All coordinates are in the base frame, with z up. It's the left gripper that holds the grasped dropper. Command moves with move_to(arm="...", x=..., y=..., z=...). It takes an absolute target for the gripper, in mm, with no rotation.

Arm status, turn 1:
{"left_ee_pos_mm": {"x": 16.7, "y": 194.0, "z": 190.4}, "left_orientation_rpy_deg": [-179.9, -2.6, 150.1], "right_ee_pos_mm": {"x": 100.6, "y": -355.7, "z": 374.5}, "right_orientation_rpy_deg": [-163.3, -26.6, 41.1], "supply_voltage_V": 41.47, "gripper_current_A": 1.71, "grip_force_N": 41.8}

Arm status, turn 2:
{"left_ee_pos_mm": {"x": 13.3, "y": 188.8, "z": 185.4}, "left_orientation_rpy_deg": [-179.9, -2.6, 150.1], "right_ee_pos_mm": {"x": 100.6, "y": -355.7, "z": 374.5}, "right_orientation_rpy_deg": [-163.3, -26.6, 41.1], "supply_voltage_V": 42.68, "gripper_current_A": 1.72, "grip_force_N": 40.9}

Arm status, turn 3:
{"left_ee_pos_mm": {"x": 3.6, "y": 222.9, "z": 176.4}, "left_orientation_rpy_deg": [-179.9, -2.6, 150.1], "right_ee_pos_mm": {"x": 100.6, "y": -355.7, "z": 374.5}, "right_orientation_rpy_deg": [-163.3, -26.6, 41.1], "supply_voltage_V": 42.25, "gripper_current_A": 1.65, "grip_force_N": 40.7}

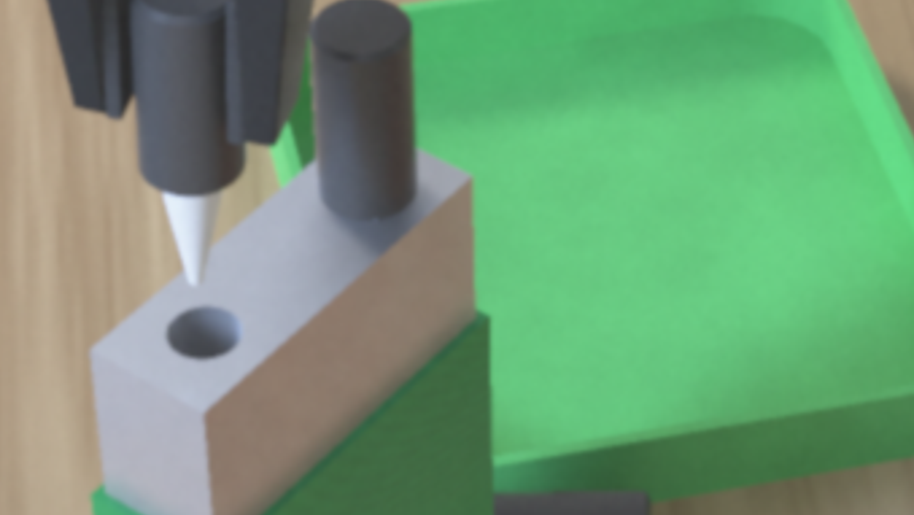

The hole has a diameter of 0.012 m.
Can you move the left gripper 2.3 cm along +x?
move_to(arm="left", x=26.6, y=222.9, z=176.4)
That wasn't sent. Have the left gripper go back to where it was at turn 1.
move_to(arm="left", x=16.7, y=194.0, z=190.4)
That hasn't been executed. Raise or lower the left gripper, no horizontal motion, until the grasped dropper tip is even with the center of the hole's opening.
move_to(arm="left", x=3.6, y=222.9, z=163.7)
